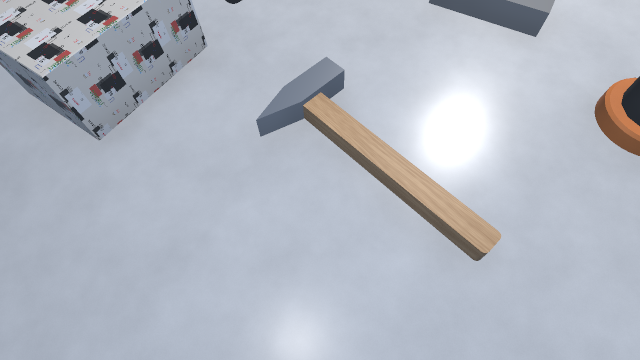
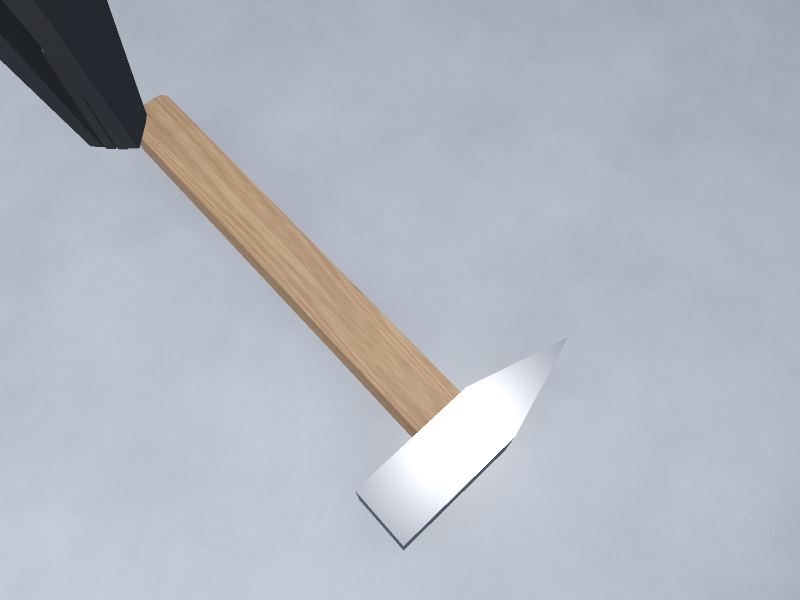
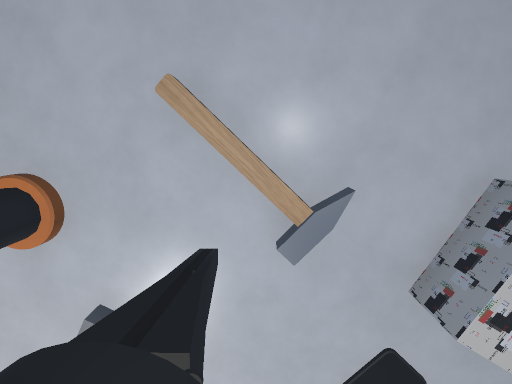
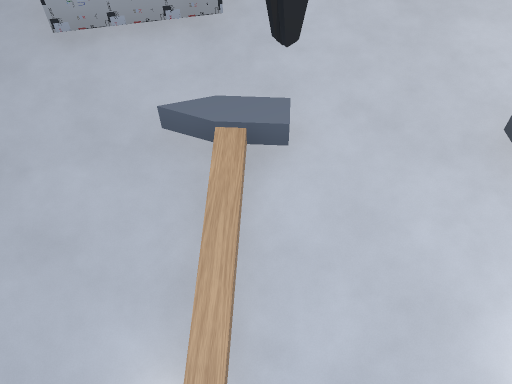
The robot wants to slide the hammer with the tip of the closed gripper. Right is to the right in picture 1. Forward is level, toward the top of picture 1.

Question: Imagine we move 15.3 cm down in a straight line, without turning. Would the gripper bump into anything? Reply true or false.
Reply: false
